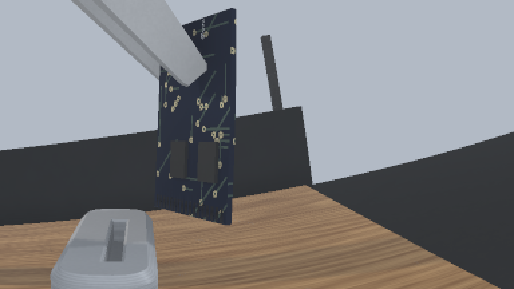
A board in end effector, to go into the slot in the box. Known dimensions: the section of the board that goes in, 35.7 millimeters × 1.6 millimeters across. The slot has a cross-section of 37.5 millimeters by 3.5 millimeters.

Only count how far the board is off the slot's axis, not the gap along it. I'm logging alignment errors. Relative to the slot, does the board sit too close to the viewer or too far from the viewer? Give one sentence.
It sits too far from the viewer.
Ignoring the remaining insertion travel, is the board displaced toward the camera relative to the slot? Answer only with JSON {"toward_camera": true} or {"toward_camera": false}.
{"toward_camera": false}
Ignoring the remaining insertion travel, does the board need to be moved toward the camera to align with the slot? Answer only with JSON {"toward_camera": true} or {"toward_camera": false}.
{"toward_camera": true}
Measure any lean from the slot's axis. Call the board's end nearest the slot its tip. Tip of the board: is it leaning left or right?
Left.
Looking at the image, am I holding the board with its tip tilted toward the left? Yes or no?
Yes
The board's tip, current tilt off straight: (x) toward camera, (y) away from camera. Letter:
x
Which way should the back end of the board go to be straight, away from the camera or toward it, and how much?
Toward the camera, 3 degrees.
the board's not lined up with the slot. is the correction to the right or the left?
to the left
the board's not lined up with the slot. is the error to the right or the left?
to the right
